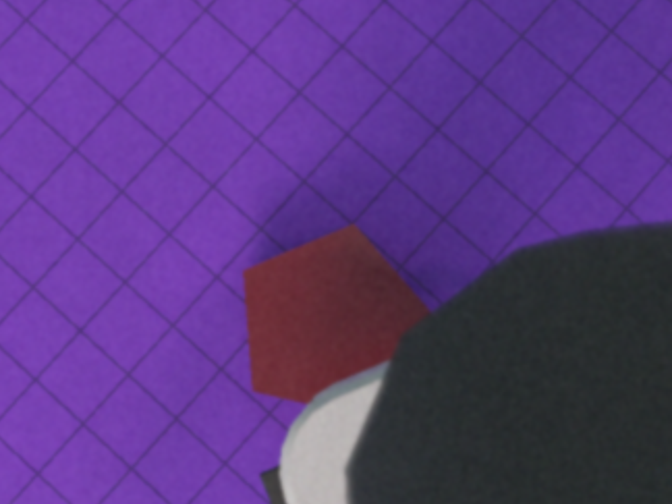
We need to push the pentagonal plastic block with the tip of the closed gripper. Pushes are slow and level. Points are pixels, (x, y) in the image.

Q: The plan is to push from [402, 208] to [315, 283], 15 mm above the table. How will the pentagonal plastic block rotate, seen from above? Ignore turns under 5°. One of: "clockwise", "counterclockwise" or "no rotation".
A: counterclockwise
